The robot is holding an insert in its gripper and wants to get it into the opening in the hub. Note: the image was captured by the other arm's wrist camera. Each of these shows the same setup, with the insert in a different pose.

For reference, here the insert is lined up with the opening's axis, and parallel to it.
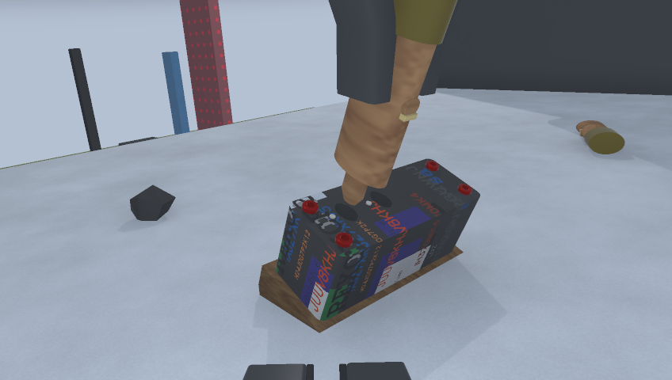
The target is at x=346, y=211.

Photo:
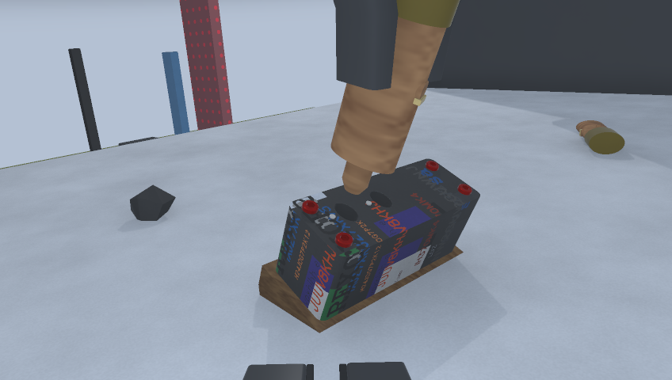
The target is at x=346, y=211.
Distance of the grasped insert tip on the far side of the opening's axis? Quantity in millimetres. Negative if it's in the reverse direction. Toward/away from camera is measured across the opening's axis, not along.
0.2

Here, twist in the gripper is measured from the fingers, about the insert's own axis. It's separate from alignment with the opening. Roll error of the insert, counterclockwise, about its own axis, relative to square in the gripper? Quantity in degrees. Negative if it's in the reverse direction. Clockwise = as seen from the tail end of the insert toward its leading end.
24
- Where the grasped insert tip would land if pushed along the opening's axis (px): x=345, y=211
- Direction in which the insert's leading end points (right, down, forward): [-0.22, 0.79, 0.57]

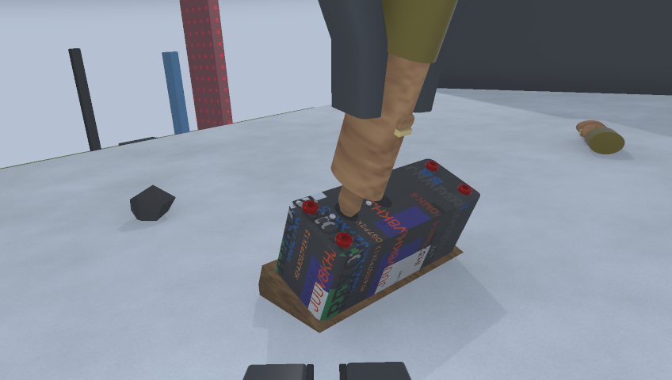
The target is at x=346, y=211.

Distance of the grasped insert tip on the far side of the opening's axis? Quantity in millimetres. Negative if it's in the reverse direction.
-0.2

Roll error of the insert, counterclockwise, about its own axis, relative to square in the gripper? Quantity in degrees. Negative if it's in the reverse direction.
6
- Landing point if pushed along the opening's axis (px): x=346, y=212
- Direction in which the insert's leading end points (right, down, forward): [-0.23, 0.79, 0.57]

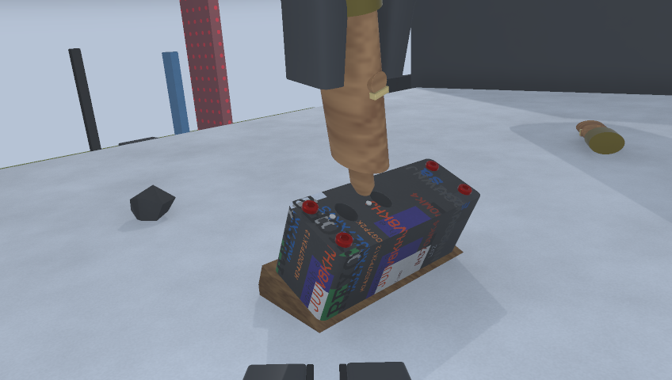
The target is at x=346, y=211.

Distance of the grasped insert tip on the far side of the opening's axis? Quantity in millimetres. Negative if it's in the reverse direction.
-2.8

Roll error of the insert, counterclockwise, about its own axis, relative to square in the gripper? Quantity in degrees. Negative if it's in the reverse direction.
-2
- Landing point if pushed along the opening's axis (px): x=354, y=219
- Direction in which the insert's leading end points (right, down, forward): [0.13, 0.78, 0.61]

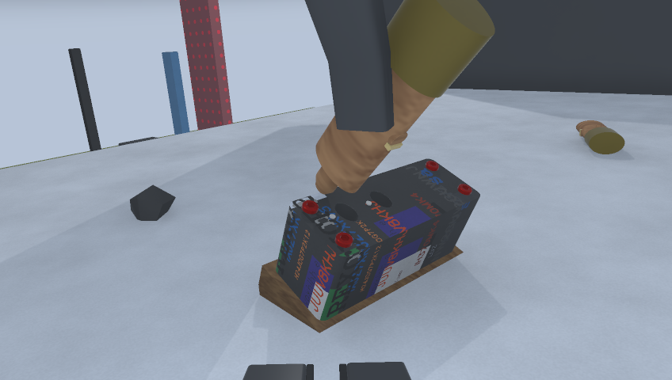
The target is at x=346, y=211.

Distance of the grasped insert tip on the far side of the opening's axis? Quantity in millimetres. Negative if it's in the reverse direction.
7.6

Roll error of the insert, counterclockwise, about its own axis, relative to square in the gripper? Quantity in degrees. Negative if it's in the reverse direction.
-21
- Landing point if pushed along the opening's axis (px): x=320, y=190
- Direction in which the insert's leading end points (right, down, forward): [-0.43, 0.55, 0.72]

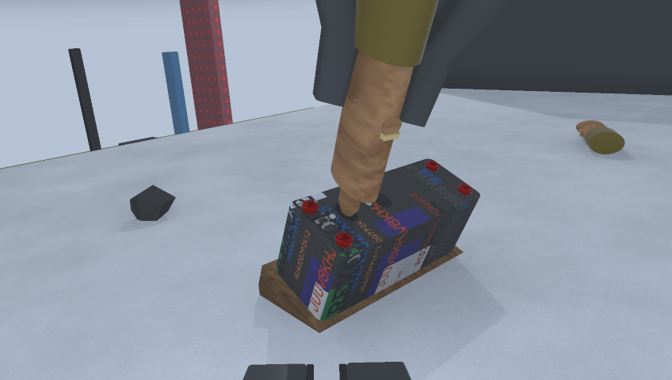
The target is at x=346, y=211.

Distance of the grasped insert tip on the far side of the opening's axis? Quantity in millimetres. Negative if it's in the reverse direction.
0.0

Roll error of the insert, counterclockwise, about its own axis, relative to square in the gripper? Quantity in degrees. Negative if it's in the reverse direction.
29
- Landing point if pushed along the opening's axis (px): x=346, y=211
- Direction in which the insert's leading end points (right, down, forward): [-0.15, 0.76, 0.64]

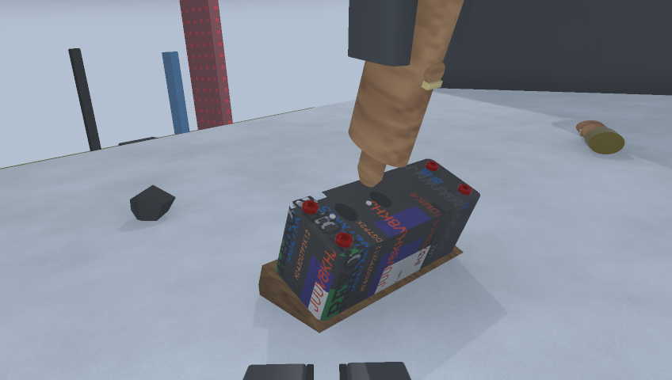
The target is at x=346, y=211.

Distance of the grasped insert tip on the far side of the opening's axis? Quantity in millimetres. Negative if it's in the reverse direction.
-7.5

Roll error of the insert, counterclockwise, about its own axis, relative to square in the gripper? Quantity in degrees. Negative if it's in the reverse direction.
0
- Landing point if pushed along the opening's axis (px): x=351, y=228
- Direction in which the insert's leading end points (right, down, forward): [-0.19, 0.77, 0.61]

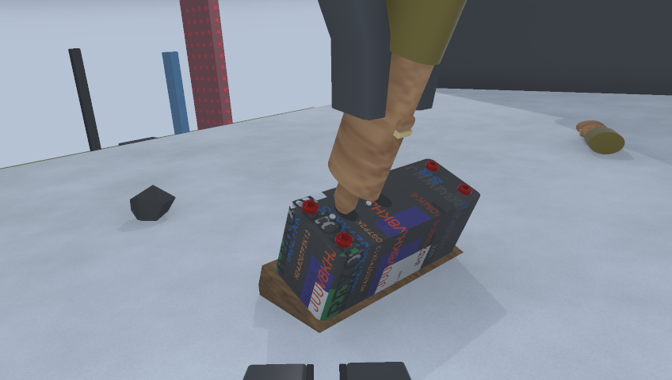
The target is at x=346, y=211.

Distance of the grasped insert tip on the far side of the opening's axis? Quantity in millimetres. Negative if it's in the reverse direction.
-2.2

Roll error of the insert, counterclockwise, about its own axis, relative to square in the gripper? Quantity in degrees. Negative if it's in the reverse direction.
0
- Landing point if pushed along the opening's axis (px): x=340, y=214
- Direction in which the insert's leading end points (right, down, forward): [-0.26, 0.75, 0.61]
